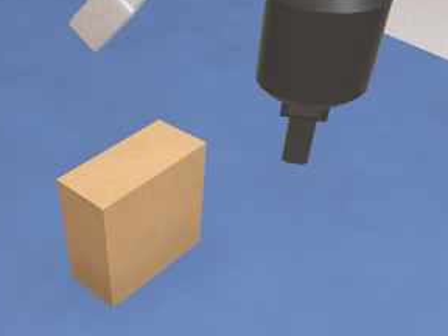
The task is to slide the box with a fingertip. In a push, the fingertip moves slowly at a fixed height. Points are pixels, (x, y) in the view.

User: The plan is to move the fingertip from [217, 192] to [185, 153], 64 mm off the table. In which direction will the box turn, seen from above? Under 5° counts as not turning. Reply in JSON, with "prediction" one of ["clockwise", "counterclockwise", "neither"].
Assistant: {"prediction": "counterclockwise"}

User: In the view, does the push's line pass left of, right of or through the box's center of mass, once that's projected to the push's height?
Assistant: Right of it

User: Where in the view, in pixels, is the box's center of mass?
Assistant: [135, 213]

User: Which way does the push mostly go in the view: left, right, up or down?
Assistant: up
